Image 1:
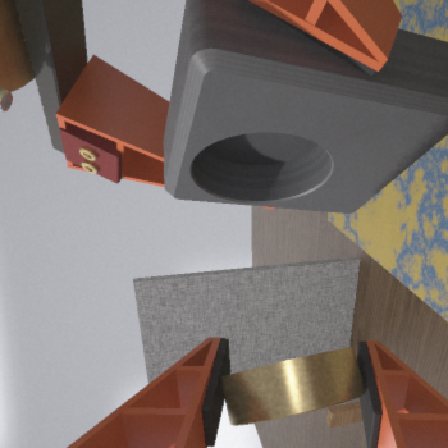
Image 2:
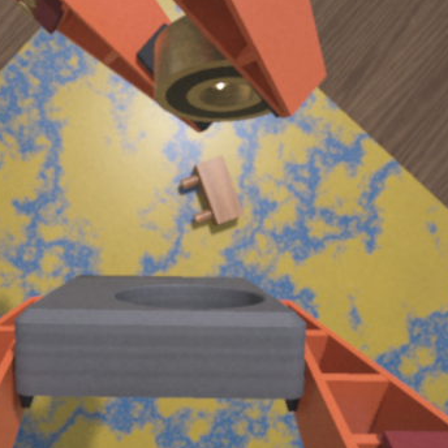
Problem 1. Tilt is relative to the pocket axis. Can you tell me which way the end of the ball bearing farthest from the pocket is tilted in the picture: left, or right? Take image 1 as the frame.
Right
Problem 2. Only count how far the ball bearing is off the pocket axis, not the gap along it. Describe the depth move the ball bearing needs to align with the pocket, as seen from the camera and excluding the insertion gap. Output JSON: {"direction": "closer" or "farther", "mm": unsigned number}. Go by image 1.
{"direction": "closer", "mm": 9.8}
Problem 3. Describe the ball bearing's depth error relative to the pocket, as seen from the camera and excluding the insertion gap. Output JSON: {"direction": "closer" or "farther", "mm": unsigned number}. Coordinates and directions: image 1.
{"direction": "farther", "mm": 9.8}
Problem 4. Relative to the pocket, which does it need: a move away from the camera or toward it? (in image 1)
toward
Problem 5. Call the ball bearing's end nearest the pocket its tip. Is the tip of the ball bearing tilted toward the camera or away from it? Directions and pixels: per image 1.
toward
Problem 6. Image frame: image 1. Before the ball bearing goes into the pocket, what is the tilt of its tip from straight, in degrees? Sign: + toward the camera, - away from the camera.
+2.0°
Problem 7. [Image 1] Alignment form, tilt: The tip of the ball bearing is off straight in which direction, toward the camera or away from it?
The tip is off straight by 2.0° toward the camera.
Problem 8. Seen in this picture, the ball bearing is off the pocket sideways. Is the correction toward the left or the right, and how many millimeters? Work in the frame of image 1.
Toward the left, 2.8 mm
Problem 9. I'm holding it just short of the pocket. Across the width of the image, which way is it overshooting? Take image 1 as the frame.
To the right.
